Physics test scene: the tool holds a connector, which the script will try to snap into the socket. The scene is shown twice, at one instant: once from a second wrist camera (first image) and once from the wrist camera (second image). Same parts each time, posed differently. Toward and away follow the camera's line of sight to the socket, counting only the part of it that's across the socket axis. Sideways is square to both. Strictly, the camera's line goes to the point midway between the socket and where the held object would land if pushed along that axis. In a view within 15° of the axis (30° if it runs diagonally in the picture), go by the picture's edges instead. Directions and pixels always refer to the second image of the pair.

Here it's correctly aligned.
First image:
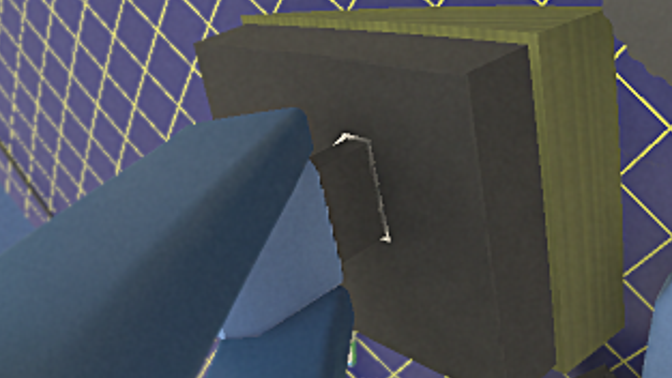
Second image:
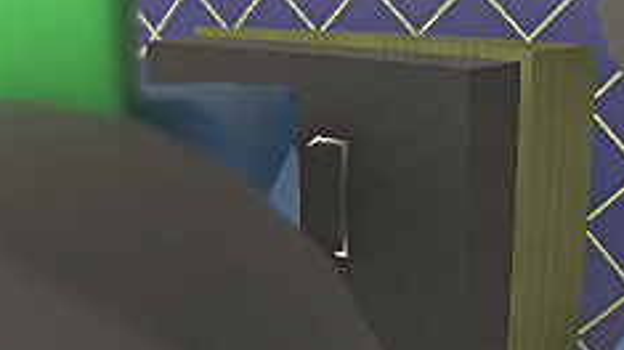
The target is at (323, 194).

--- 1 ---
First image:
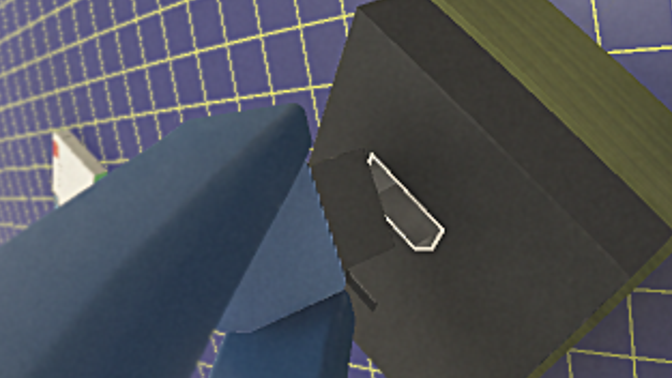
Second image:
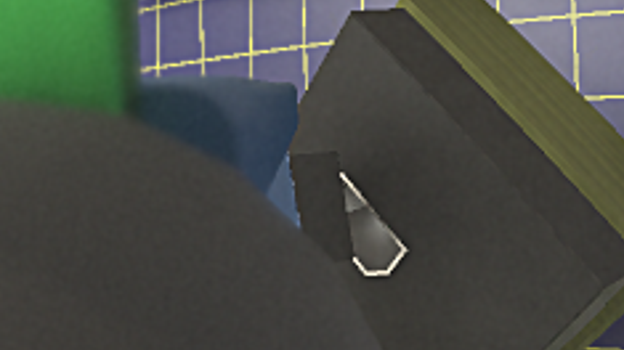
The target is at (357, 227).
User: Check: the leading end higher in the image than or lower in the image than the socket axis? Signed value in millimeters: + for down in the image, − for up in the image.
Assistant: -5.1

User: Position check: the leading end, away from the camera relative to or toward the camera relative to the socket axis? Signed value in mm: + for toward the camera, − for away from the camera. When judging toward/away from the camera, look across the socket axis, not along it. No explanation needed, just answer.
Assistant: +1.9

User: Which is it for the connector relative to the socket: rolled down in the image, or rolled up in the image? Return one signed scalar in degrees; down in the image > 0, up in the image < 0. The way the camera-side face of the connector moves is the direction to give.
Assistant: +34
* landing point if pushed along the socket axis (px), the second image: (355, 200)

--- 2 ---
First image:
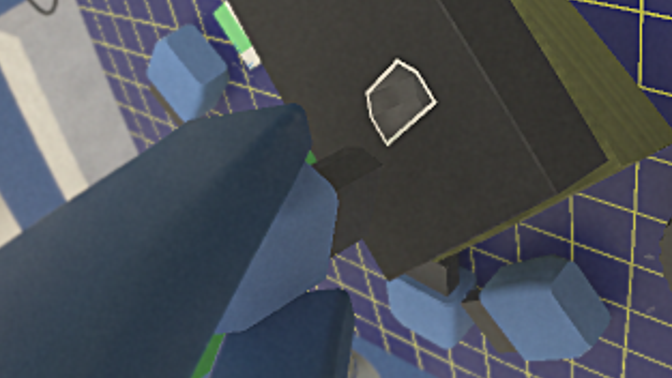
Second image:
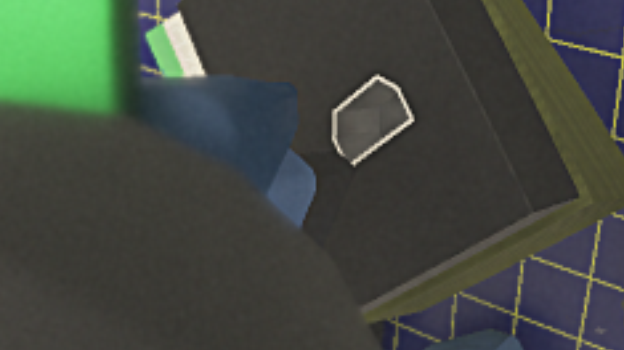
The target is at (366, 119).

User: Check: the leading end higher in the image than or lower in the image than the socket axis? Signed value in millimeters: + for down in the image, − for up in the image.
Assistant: +12.7

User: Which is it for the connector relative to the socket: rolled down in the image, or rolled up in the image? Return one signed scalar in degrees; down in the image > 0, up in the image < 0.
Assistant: -27
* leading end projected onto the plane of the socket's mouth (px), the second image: (377, 181)

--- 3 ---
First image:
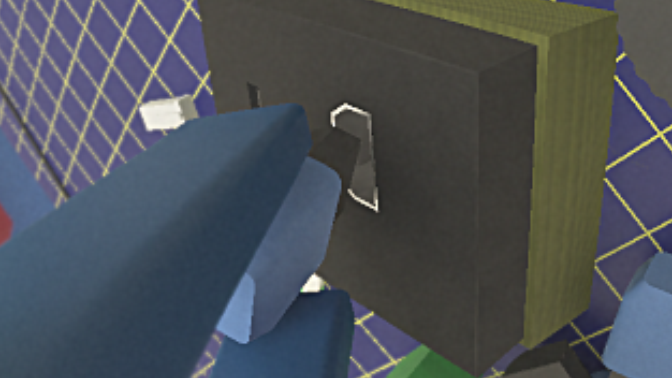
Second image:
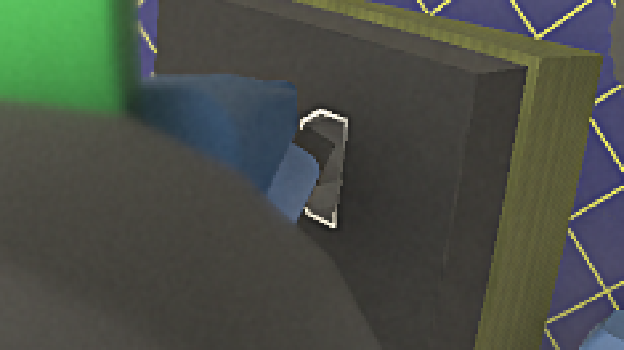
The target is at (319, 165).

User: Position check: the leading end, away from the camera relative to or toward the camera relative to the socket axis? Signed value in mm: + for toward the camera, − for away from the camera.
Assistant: -2.2

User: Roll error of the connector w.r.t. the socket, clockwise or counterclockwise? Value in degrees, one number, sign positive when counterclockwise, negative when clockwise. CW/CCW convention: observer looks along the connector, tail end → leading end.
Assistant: -21
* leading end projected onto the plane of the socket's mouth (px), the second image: (311, 167)

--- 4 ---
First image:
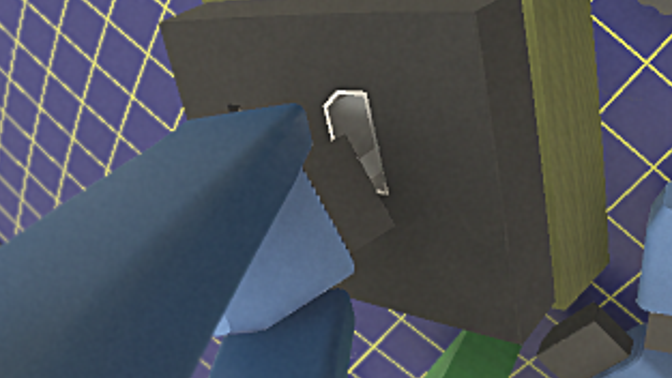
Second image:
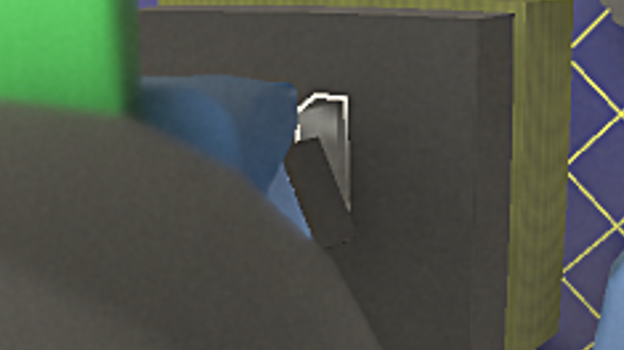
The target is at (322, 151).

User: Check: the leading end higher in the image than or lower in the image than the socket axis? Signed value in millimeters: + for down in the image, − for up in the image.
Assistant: +7.8

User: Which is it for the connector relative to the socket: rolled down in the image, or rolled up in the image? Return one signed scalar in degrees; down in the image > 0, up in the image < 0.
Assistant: -29
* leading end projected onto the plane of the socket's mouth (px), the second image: (335, 189)

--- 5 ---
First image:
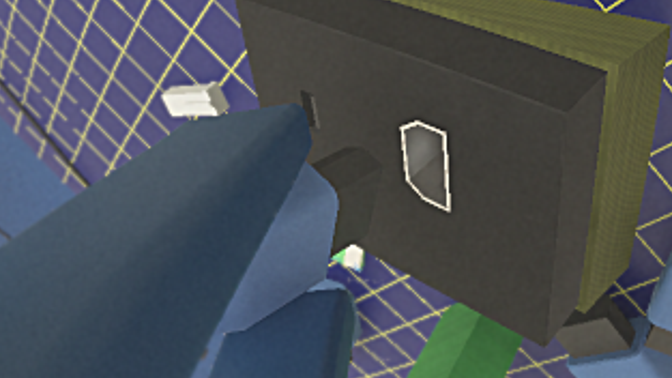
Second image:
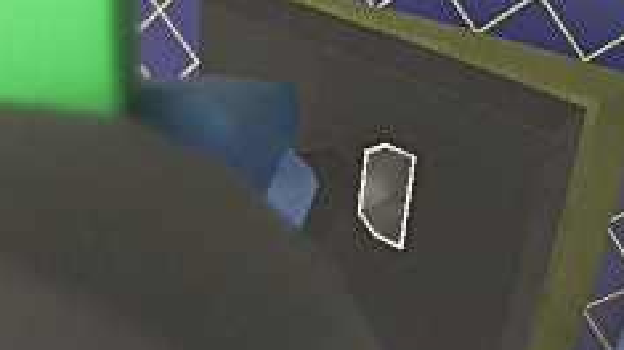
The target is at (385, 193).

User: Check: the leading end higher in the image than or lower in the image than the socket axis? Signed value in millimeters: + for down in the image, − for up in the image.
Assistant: -5.8

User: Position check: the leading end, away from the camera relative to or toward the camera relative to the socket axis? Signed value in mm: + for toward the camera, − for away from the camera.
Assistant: +2.7

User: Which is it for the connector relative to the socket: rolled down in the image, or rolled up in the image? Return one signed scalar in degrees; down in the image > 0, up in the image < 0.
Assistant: +14
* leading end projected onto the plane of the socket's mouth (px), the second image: (379, 163)
